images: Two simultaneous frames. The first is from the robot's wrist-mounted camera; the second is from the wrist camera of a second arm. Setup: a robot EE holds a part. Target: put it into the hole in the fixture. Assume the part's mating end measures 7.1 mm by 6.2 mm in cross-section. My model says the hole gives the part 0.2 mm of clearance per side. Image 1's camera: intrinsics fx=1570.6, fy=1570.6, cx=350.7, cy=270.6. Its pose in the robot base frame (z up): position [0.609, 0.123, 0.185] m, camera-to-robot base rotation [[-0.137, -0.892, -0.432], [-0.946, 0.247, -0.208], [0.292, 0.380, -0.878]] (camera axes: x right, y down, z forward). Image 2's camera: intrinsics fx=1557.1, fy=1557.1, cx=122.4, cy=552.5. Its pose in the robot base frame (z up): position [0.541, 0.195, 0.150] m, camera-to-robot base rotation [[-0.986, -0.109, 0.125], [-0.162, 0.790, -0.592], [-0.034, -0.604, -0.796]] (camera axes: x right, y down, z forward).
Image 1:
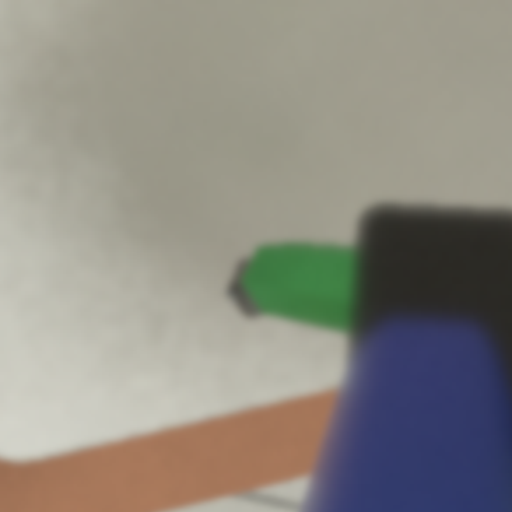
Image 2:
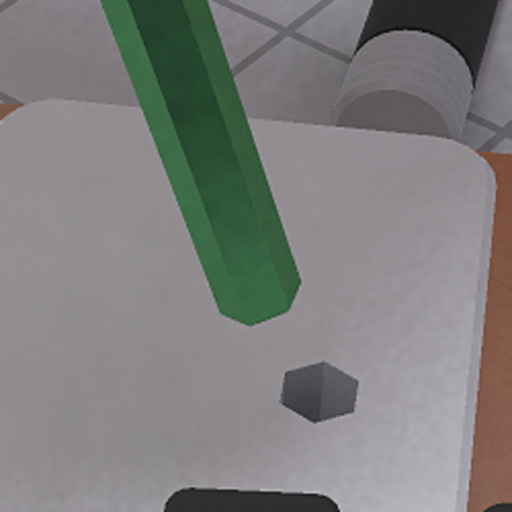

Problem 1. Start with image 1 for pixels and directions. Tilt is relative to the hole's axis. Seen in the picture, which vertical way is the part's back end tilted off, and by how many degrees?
Up, 20°

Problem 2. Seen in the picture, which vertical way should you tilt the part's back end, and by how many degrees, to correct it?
Down, 20°

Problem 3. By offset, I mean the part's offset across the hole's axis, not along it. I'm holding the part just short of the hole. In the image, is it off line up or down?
up

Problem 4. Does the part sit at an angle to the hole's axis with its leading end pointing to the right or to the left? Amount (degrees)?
3 degrees left

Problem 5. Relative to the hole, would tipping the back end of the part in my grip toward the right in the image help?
No

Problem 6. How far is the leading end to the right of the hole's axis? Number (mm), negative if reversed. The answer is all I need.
-1.0

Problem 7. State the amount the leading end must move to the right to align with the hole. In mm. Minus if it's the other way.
1.0

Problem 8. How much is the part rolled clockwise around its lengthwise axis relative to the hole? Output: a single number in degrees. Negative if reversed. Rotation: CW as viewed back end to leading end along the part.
8
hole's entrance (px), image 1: (262, 285)
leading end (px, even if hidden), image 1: (278, 277)
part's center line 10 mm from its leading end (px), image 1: (311, 282)
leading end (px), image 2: (262, 302)
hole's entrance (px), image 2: (319, 391)
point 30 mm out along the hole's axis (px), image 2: (346, 106)
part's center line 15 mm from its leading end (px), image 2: (206, 147)
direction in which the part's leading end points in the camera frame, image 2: [0.34, 0.68, 0.65]
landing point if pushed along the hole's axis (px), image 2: (257, 388)
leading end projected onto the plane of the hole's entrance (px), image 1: (251, 236)

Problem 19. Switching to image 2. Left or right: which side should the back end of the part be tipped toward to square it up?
Right

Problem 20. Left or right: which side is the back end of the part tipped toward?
Left

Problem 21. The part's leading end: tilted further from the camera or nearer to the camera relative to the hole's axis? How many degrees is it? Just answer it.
7 degrees nearer

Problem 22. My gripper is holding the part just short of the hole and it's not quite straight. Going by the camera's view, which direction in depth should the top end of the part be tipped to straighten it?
Toward the camera
